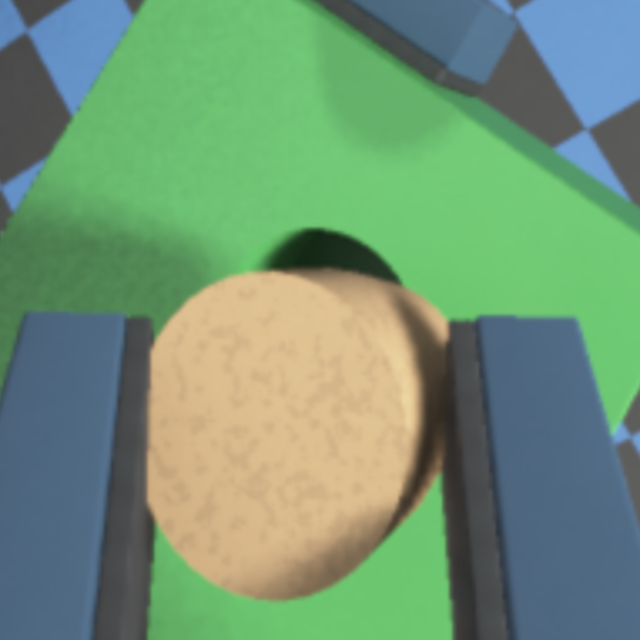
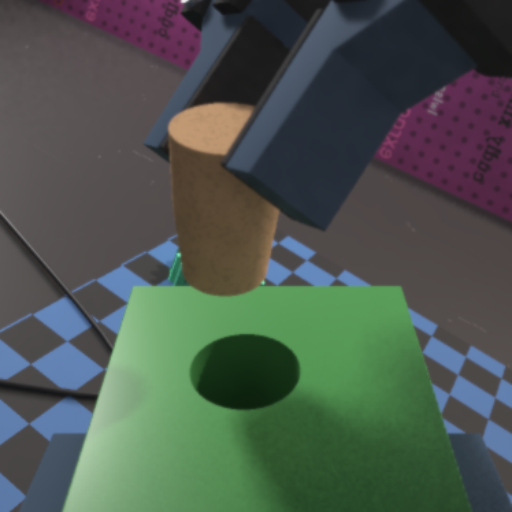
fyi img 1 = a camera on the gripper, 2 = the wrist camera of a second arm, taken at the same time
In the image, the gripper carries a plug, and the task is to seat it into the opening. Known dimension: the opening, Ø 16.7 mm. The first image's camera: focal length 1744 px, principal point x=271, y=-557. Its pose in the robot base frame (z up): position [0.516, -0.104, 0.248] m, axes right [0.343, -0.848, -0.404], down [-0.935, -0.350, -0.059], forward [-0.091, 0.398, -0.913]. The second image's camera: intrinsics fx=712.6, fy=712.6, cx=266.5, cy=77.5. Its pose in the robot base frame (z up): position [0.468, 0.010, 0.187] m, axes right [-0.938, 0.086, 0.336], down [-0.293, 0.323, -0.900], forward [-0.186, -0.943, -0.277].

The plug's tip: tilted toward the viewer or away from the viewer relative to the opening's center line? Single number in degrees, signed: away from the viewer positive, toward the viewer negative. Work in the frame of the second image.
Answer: 5
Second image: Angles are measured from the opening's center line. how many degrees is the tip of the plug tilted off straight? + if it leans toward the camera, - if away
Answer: -5°
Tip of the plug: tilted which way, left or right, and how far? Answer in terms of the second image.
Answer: 2° to the left
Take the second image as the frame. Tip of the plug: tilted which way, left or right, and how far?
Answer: 2° to the left
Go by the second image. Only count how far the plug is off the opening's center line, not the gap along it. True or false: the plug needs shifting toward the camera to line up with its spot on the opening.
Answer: True
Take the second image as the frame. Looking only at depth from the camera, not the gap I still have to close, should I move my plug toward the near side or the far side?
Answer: Toward the near side.
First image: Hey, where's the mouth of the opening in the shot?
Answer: x=315, y=344
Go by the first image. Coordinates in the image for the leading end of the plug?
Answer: x=378, y=382
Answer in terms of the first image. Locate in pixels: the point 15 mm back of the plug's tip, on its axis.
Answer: x=314, y=410
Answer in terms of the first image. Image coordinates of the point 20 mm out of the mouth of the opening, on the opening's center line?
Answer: x=252, y=376
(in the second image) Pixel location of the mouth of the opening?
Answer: x=245, y=369
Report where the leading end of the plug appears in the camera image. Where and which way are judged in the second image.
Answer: x=224, y=268
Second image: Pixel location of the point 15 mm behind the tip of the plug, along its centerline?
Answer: x=227, y=184
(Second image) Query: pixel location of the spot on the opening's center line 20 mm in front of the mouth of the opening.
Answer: x=243, y=251
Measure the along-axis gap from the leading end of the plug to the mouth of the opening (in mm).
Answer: 13
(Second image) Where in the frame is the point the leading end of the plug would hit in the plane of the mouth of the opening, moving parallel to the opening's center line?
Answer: x=226, y=340
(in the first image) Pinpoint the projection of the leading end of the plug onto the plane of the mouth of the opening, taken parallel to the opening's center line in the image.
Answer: x=408, y=360
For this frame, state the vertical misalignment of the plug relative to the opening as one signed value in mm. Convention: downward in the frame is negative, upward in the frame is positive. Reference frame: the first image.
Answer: -1 mm
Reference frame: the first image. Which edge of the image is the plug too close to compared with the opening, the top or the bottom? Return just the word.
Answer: bottom
